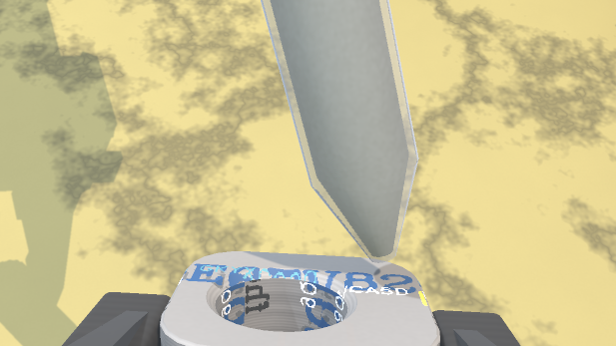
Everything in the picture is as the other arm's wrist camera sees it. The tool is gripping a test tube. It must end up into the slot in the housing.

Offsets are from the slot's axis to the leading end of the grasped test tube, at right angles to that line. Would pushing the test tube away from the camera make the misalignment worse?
Yes
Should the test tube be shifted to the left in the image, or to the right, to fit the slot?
It should be shifted to the left.
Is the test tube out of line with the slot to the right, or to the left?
right
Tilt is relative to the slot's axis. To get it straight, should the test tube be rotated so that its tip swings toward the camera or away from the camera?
Toward the camera
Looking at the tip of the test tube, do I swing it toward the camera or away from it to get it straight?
Toward
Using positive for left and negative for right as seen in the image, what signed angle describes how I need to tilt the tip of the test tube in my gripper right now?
17°
